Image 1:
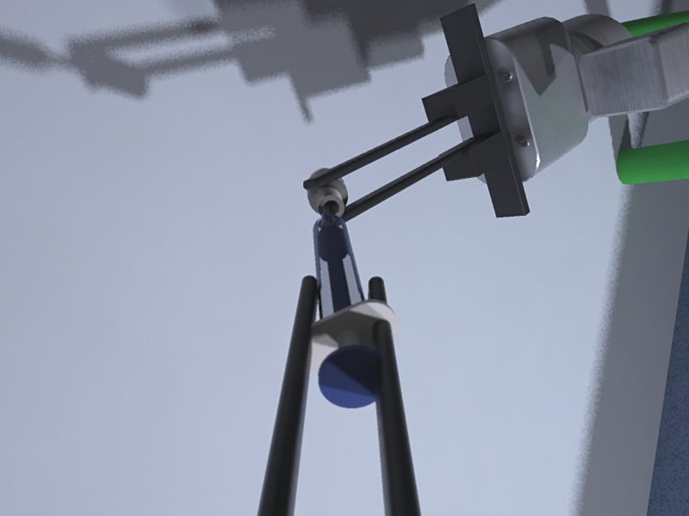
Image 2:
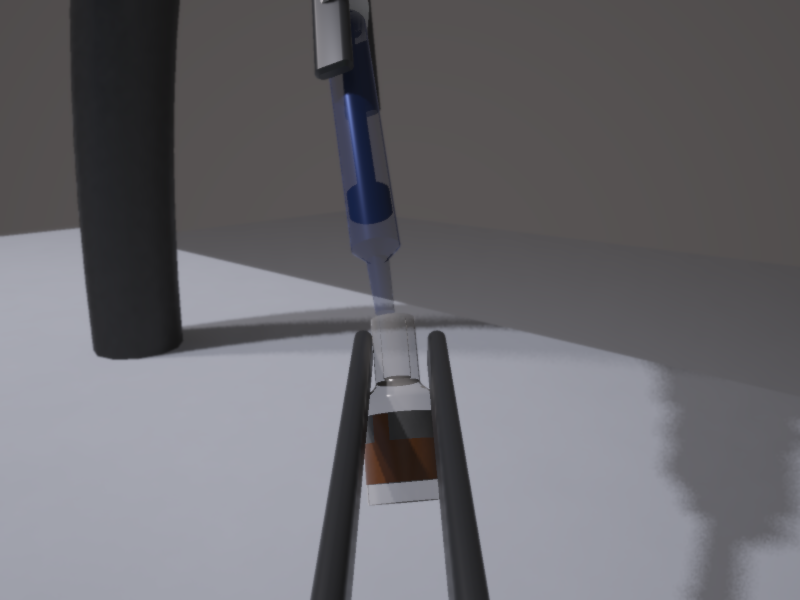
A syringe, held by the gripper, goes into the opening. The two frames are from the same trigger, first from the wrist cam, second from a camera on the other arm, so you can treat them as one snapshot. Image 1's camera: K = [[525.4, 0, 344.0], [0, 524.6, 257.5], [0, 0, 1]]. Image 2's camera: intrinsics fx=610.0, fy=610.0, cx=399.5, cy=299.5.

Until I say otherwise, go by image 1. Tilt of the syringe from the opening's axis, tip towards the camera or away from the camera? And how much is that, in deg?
towards, 4°

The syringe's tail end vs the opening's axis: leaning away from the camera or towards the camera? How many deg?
away, 4°

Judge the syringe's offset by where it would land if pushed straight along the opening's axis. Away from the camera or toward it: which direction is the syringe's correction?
Toward the camera.

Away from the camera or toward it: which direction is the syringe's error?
Away from the camera.

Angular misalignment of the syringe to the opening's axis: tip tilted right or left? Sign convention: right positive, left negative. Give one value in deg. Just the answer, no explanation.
2

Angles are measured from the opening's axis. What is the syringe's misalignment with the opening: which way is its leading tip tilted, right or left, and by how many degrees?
Right, 2 degrees
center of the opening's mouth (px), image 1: (331, 208)
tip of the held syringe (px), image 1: (327, 215)
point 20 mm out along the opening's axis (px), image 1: (335, 222)
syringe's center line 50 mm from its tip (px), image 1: (336, 272)
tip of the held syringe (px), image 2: (385, 312)
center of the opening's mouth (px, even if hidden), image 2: (392, 319)
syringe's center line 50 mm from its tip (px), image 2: (359, 129)
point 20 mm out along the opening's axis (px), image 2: (385, 237)
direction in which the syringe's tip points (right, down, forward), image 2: [0.14, 0.93, -0.33]
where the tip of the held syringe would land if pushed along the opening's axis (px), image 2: (385, 322)
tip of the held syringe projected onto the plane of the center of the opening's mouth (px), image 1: (327, 213)
